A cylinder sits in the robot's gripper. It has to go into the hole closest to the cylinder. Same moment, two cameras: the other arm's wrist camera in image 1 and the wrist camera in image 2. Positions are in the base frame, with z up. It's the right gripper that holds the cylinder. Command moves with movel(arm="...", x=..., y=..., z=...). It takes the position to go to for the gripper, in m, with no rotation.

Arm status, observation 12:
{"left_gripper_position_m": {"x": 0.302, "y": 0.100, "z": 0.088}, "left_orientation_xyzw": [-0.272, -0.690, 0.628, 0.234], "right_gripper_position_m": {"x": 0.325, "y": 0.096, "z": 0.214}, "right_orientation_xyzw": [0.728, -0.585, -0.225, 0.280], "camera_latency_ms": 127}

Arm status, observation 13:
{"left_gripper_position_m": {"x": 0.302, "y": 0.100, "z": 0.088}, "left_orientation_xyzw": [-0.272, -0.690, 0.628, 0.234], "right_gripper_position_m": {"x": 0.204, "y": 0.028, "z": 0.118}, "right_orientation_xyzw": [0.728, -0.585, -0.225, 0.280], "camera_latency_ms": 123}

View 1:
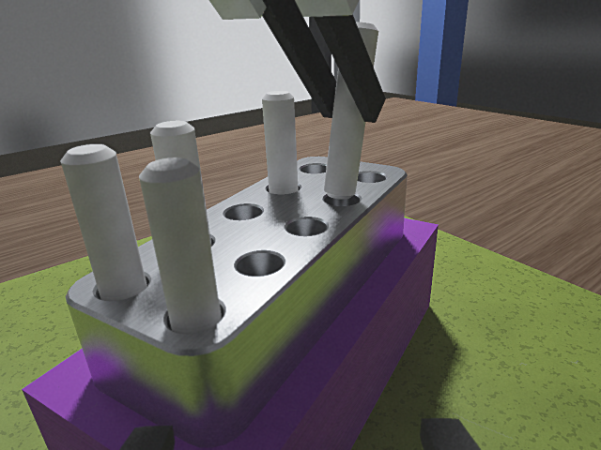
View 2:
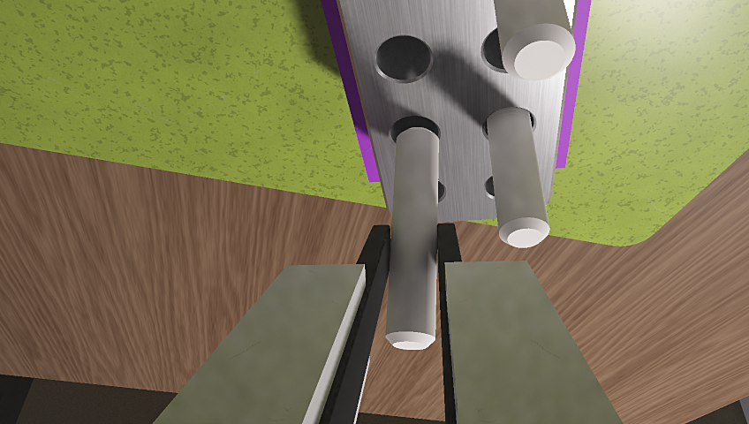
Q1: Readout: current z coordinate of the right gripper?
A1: 0.118
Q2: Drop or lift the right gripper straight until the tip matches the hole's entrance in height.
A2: movel(arm="right", x=0.204, y=0.028, z=0.117)
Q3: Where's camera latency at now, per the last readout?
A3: 123 ms
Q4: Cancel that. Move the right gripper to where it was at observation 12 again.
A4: movel(arm="right", x=0.325, y=0.096, z=0.214)
